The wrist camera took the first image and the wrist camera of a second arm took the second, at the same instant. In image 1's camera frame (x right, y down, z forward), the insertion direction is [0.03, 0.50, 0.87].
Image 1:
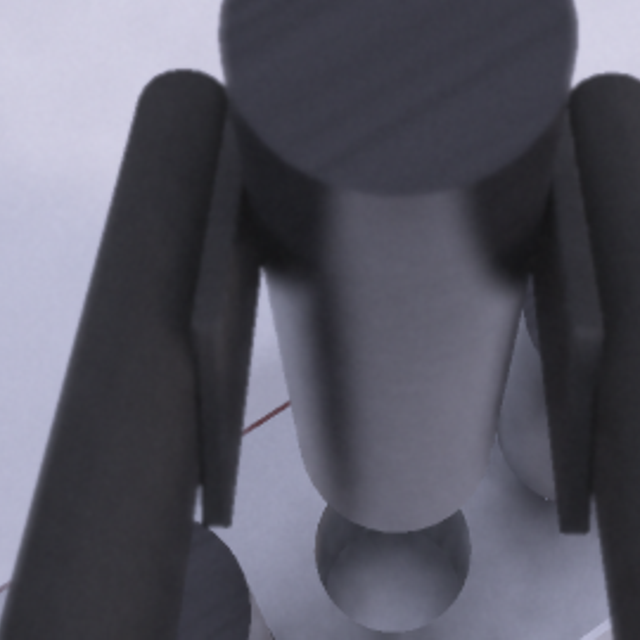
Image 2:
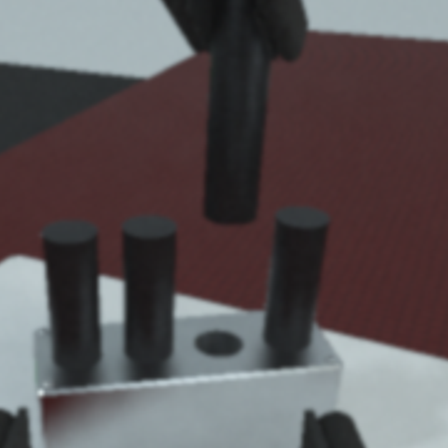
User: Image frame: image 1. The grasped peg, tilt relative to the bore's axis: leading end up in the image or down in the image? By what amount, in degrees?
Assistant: 0°
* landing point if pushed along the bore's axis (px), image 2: (221, 341)
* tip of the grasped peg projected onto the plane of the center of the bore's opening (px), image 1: (395, 531)
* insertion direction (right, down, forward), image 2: [0.00, 0.84, 0.54]

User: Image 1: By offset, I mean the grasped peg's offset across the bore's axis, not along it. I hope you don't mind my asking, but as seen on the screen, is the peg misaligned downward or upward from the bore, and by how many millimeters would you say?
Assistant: Upward, 2.4 mm
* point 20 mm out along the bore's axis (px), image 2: (221, 306)
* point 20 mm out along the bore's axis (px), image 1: (392, 522)
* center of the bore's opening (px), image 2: (218, 343)
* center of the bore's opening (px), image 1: (392, 548)
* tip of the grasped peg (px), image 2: (229, 214)
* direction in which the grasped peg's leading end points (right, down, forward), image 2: [0.00, 0.84, 0.54]
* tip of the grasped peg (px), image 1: (395, 430)

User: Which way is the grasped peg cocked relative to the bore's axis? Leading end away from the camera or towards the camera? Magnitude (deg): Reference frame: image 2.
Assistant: 0°
